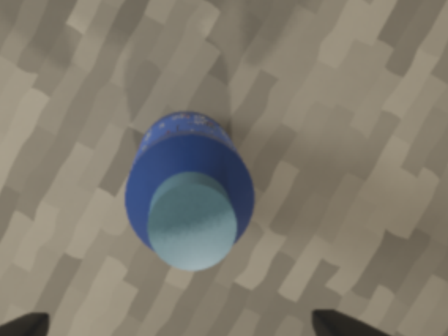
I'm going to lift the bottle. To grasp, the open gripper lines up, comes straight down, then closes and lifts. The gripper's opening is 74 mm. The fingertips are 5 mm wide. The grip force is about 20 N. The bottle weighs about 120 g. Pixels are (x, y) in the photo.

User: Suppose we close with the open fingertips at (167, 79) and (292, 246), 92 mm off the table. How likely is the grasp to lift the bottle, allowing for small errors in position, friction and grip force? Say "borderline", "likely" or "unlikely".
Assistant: unlikely
